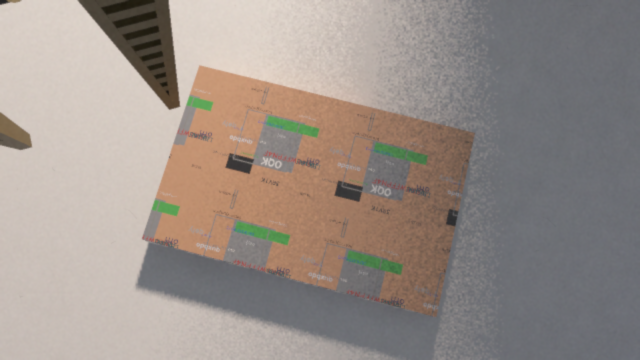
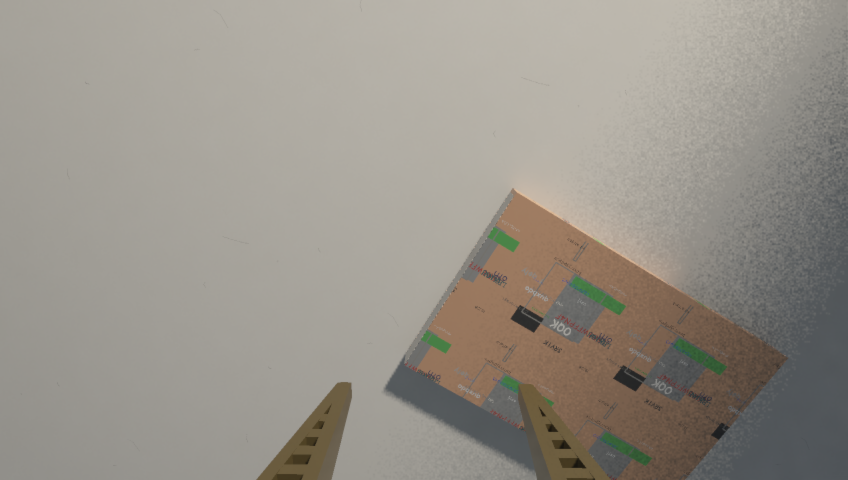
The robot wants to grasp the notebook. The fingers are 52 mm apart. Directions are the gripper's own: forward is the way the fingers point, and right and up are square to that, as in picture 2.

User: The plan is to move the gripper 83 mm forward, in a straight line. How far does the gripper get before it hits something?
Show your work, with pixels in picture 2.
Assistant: Path of the gripper's tip: [434, 390] to [435, 297]
Height above the table: 90 mm to 6 mm
After 77 mm, a finger hits the notebook at [502, 297].
Answer: About 77 mm

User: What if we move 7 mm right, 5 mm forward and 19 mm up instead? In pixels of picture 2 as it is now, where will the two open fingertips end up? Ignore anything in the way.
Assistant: [373, 325] and [540, 327]

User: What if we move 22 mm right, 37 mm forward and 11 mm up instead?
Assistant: [425, 312] and [564, 313]

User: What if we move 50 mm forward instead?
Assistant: [370, 325] and [499, 327]

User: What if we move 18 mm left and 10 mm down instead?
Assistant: [297, 418] and [461, 420]
